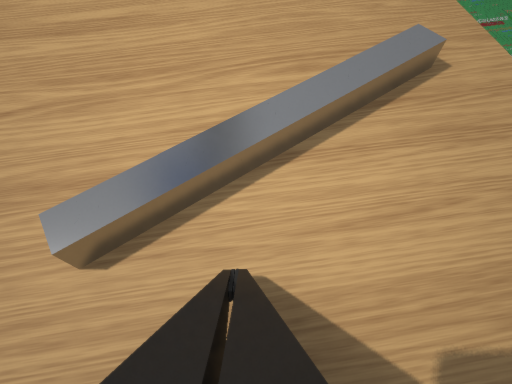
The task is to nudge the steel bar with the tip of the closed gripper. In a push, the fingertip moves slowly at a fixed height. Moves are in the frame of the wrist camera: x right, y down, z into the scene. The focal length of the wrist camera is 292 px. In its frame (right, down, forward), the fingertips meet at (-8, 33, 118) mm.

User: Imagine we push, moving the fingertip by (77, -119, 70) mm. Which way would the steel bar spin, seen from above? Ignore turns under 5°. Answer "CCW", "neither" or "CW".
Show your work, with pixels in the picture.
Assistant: The push goes from (235, 273) to (363, 58).
In the picture, it goes mostly up.
The center of mass is at (280, 124).
The push's line passes right of the center of mass.
Pushing up, right of the center of mass, turns it counterclockwise.
Answer: CCW

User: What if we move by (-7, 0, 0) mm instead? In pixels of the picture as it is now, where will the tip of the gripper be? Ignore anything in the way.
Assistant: (217, 273)

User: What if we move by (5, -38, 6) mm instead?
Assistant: (248, 179)

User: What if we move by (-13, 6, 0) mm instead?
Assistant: (203, 287)
